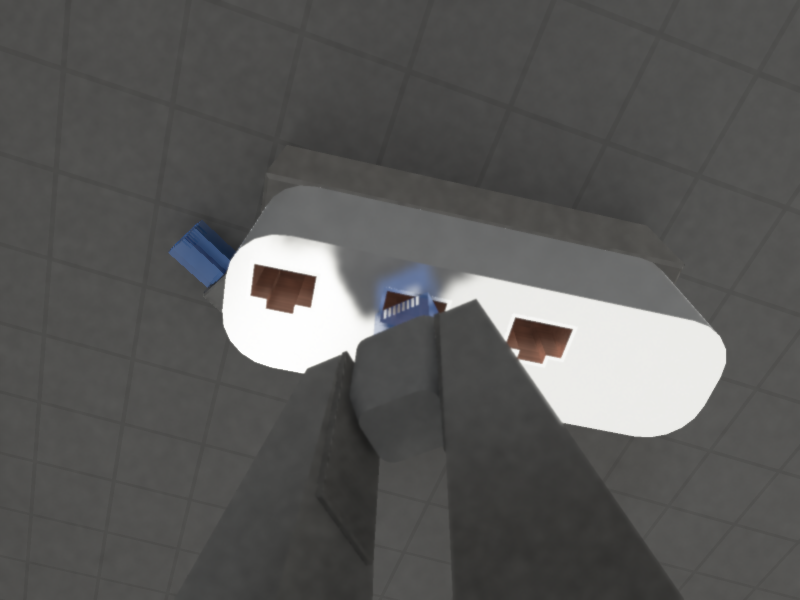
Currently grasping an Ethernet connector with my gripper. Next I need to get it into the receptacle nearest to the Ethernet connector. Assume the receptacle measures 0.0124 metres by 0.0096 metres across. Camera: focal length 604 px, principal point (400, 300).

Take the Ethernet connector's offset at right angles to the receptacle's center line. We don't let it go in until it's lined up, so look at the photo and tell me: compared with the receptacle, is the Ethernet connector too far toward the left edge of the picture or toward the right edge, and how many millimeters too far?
Toward the left edge, 1.0 mm
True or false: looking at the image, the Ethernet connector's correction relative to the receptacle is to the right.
True
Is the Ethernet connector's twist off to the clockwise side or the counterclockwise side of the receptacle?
counterclockwise
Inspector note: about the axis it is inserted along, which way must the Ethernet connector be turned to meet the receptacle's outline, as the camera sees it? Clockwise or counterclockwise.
clockwise
